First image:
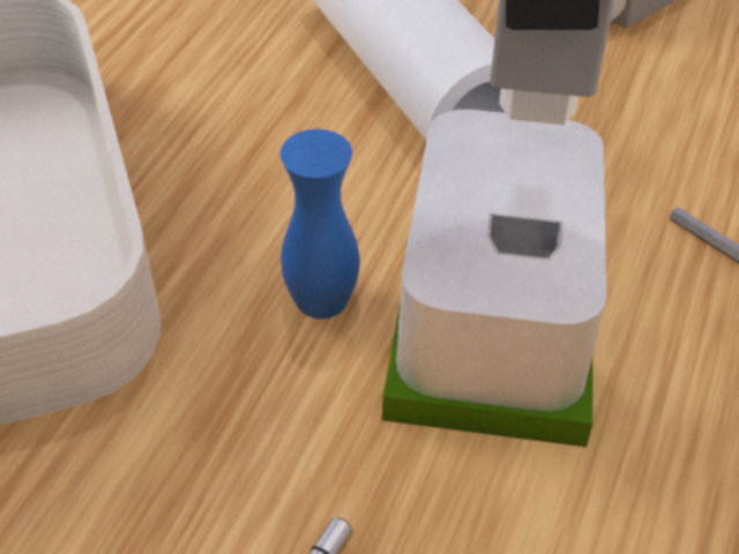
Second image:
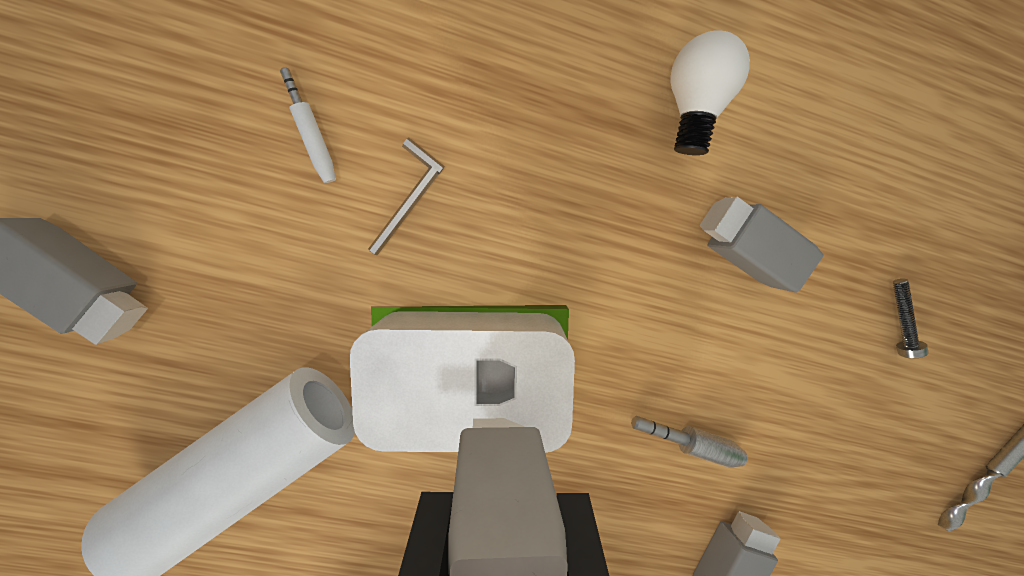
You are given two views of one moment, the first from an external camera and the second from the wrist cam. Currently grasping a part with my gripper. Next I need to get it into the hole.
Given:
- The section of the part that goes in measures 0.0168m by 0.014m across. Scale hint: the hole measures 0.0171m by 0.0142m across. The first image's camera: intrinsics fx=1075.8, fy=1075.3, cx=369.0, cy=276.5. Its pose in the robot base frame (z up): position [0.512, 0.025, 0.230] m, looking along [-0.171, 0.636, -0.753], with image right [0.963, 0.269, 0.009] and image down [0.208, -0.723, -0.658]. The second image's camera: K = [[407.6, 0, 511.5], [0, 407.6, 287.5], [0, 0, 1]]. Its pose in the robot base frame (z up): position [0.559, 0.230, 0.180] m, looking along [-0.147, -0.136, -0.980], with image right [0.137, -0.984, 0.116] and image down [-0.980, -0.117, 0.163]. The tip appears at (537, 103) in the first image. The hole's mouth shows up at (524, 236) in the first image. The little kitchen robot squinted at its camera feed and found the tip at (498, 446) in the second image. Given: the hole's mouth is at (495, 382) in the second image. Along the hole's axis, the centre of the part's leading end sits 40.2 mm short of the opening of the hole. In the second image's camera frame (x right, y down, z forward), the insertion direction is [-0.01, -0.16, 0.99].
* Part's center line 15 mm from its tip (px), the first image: (547, 46)
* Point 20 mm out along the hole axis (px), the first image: (535, 172)
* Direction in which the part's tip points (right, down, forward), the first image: [-0.02, 0.70, 0.72]
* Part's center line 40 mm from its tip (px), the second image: (505, 568)
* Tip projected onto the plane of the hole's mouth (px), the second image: (501, 387)
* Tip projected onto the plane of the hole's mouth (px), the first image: (516, 241)
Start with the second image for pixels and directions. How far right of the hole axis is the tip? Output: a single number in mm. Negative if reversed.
2.3
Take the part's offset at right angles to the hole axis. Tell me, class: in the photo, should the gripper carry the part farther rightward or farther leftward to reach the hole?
It should carry it farther leftward.
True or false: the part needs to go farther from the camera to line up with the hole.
False
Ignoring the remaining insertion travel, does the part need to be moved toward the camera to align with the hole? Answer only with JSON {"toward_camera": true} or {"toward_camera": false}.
{"toward_camera": true}
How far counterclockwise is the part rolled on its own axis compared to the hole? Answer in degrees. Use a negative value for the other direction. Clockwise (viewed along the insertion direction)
0
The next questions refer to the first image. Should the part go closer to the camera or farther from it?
Farther
